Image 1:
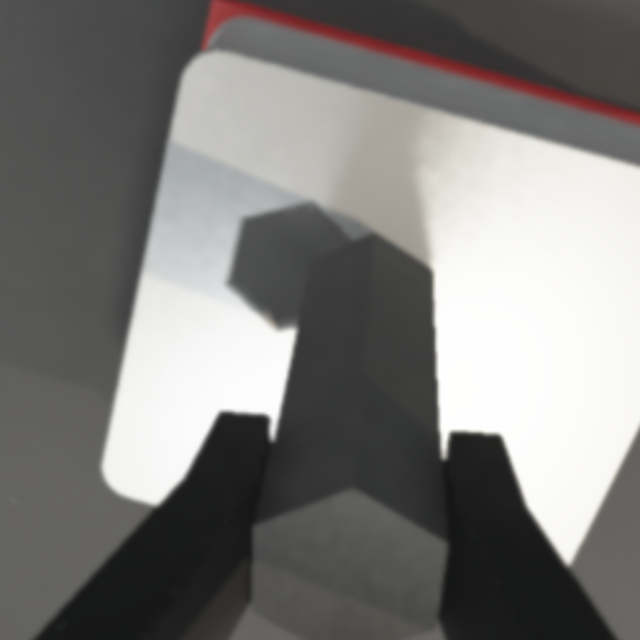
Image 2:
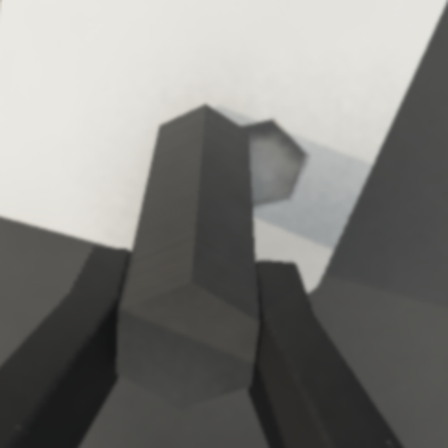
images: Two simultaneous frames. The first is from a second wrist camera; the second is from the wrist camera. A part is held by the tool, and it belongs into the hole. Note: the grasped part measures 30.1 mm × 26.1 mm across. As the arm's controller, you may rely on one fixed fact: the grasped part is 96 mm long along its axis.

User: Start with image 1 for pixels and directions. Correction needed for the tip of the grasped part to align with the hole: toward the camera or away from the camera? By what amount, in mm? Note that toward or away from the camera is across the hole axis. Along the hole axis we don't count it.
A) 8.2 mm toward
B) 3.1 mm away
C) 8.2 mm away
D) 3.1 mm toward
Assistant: D

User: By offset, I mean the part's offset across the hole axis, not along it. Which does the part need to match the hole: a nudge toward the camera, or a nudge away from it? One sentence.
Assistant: It needs a nudge toward the camera.

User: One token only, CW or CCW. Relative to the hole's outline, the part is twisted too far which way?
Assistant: CCW

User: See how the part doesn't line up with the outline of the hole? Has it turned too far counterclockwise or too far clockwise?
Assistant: counterclockwise

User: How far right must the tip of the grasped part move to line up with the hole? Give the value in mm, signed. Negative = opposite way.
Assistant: -16.8

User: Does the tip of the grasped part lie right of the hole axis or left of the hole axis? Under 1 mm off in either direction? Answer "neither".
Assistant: right
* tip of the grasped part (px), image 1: [369, 297]
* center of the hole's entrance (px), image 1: [294, 268]
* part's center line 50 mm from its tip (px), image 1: [359, 413]
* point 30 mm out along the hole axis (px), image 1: [280, 328]
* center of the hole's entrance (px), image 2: [256, 167]
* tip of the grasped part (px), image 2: [201, 152]
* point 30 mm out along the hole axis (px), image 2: [259, 212]
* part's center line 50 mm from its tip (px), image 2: [195, 232]
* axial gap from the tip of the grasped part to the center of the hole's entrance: 2.4 mm
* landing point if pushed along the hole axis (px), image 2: [202, 149]
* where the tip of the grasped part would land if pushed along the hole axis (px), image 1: [369, 293]

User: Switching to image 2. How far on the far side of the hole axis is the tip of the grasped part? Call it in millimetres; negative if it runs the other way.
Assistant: -6.0
